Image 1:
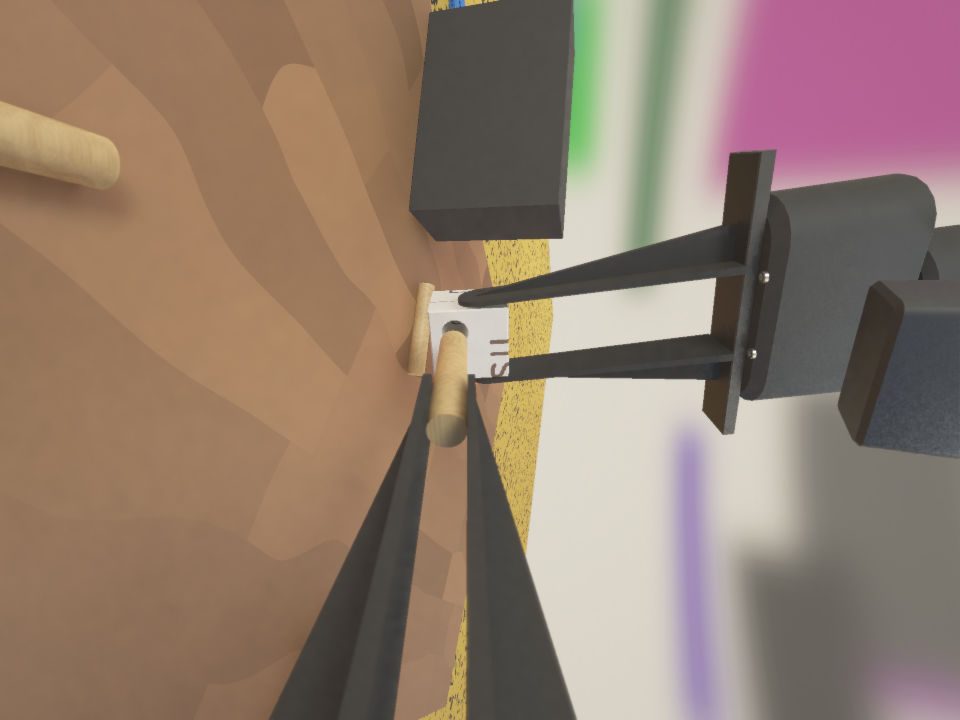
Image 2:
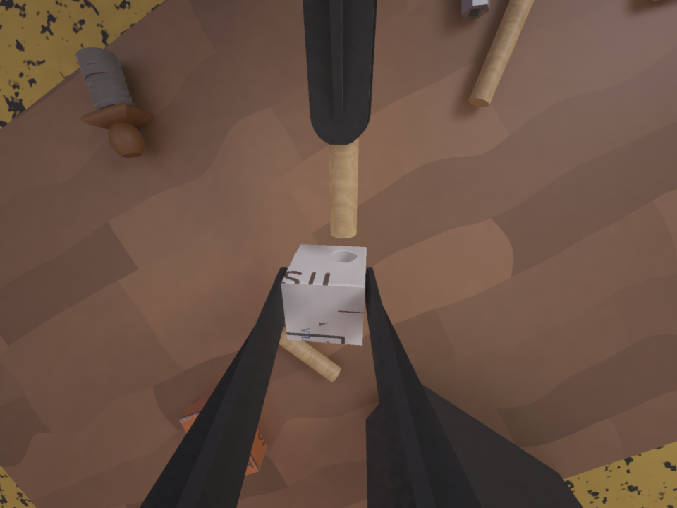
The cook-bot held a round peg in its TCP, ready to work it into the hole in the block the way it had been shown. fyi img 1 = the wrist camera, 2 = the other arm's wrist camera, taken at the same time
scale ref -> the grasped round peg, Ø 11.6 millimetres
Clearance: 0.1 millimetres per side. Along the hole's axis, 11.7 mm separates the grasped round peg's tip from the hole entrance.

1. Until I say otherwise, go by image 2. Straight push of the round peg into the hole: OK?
Yes. It's lined up and straight, so slide it straight in.
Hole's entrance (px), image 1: (454, 333)
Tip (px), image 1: (453, 343)
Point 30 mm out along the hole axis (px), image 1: (452, 362)
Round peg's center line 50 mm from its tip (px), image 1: (448, 407)
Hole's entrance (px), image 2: (343, 256)
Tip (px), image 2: (343, 233)
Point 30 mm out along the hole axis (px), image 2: (343, 193)
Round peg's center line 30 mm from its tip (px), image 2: (343, 164)
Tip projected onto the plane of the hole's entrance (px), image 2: (343, 256)
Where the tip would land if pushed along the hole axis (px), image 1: (454, 333)
